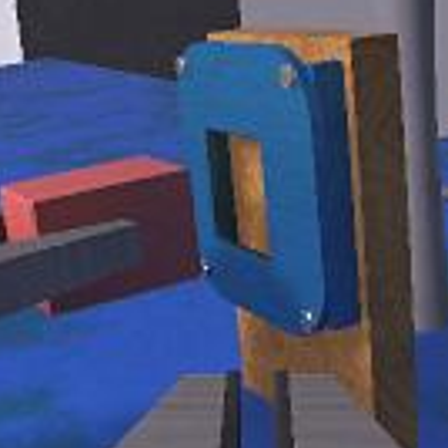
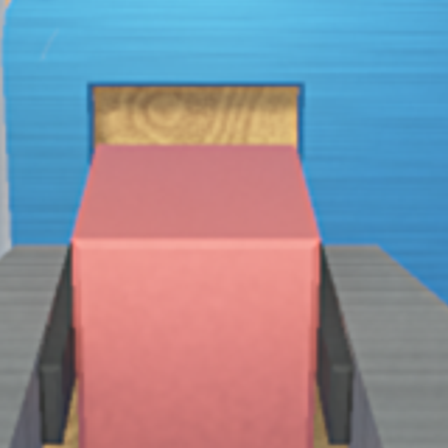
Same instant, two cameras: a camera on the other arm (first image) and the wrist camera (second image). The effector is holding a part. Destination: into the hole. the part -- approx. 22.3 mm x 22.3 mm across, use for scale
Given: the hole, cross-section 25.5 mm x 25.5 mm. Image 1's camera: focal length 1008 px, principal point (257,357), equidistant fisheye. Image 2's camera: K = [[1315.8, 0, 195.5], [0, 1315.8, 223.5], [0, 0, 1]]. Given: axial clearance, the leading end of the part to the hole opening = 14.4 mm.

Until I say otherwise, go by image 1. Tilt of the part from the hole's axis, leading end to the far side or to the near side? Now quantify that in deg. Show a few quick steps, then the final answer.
If it were straight, the part would be seen about 68° from end-on
It's seen about 68° from end-on
Its rear end leans 68 - 68 = 0°
Final answer: 0 deg
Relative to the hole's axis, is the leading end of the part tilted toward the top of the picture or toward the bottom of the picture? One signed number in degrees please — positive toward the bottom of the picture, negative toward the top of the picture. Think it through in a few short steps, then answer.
Leading end at (174,213)
10 mm back along its center line: (130,223)
If it were straight, that would be at (130,223)
The difference has a component of 0.0 px toward the top of the picture
At about 4.91 px/mm, that's 0.0 / 4.91 = 0.0 mm
Its rear end leans asin(0.0 / 10) = 0° that way
Final answer: 0
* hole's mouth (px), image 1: (234,193)
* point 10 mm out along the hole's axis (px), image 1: (192,203)
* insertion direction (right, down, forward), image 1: [0.87, -0.26, 0.42]
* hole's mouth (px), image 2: (195,186)
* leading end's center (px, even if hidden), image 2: (196,235)
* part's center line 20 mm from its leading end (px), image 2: (196,300)
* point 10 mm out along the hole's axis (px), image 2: (195,211)
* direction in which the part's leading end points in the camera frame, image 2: [0.00, -0.33, 0.95]
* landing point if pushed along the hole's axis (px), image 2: (196,197)
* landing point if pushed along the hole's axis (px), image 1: (235,199)
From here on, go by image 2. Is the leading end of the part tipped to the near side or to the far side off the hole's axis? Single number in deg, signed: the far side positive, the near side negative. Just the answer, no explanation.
0
